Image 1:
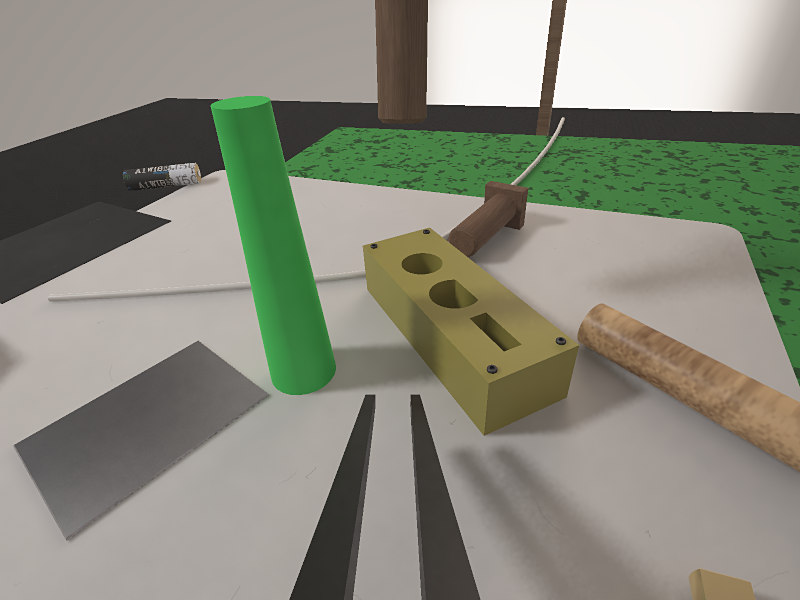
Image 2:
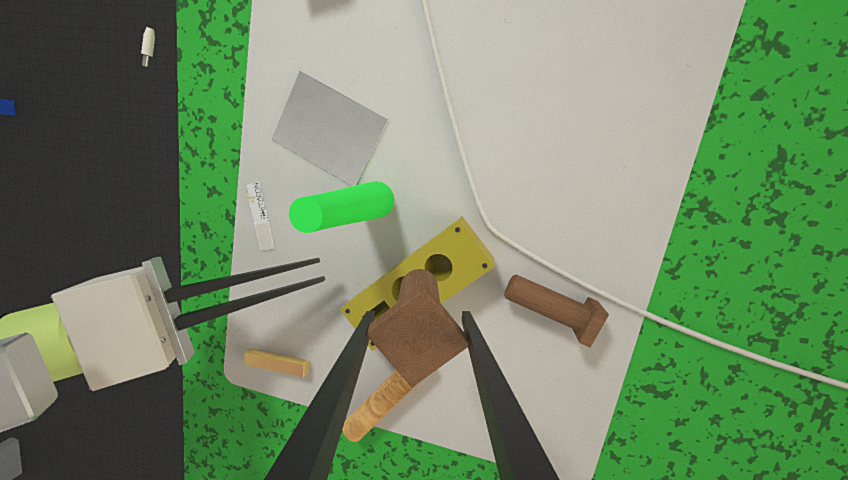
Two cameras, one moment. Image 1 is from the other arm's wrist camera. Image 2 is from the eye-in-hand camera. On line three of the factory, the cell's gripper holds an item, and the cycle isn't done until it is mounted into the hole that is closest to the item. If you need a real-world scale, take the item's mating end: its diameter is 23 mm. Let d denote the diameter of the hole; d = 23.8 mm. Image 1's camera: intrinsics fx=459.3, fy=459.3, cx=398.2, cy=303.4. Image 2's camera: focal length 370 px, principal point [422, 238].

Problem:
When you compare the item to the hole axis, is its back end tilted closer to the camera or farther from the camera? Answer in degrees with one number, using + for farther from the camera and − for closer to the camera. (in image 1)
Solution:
10
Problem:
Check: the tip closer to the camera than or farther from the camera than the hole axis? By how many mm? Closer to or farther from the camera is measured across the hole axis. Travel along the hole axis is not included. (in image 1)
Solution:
farther, 1 mm
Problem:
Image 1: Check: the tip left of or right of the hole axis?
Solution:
left
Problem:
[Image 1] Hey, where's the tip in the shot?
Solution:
[402, 122]
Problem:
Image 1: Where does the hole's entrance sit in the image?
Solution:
[421, 263]
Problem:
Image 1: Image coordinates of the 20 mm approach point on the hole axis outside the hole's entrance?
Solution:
[421, 232]
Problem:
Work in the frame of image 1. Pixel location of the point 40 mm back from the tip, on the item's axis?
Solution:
[401, 24]
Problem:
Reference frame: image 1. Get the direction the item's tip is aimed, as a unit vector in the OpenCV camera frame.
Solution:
[0.01, 0.90, 0.43]
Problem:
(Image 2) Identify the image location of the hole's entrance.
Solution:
[438, 267]
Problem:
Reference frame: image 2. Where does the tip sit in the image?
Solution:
[419, 285]
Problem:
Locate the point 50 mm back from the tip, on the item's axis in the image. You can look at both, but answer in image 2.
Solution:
[418, 315]
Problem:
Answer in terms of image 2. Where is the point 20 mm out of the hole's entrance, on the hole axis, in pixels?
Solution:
[434, 273]
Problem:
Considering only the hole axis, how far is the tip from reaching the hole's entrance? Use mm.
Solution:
78 mm
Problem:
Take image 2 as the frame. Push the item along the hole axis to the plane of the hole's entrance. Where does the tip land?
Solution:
[437, 258]
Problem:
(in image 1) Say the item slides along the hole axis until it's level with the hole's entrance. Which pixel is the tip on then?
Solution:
[408, 263]
